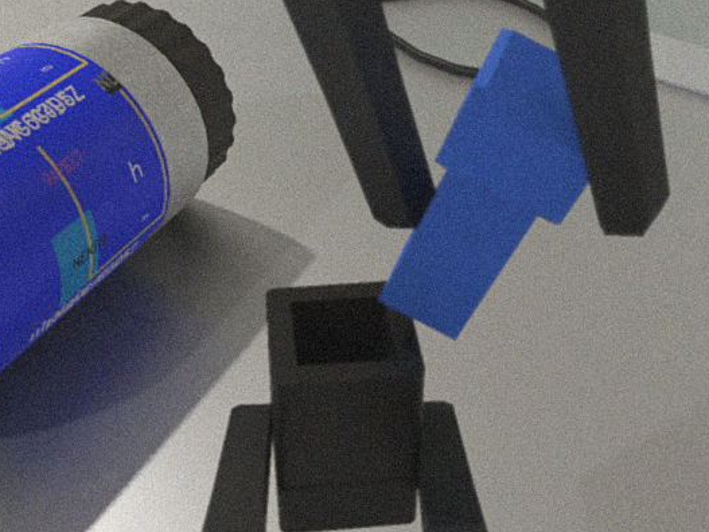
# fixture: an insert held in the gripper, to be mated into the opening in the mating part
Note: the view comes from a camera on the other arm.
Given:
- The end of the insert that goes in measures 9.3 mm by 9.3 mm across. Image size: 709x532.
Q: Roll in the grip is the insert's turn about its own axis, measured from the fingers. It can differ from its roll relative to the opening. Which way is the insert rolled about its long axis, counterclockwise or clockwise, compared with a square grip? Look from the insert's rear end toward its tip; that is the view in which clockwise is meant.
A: Counterclockwise
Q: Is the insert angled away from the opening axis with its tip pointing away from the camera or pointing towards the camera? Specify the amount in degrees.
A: Away, 9.6 deg
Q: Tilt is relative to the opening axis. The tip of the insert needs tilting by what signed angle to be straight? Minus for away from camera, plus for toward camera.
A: +9.6°
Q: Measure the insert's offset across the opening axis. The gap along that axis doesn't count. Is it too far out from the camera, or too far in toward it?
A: Too far out from the camera, 4.1 mm.
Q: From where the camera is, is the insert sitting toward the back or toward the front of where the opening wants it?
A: back
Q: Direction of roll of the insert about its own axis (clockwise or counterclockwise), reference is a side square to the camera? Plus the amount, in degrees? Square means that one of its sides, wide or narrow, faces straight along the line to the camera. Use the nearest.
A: Counterclockwise, 5.7 deg
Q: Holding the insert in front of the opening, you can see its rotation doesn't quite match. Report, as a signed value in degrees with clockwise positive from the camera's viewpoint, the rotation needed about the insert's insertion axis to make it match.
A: -24.7 degrees
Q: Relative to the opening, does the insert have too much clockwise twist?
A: Yes.
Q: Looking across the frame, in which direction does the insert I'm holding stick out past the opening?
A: To the right.
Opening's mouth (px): (342, 329)
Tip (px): (427, 294)
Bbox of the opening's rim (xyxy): [290, 295, 397, 366]
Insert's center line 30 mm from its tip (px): (549, 92)
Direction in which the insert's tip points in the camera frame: [-0.32, 0.66, 0.68]
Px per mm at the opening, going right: 9.2
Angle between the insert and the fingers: 41.5 deg
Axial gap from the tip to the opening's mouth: 2.0 mm
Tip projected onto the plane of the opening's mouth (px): (426, 308)
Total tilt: 21.3 deg
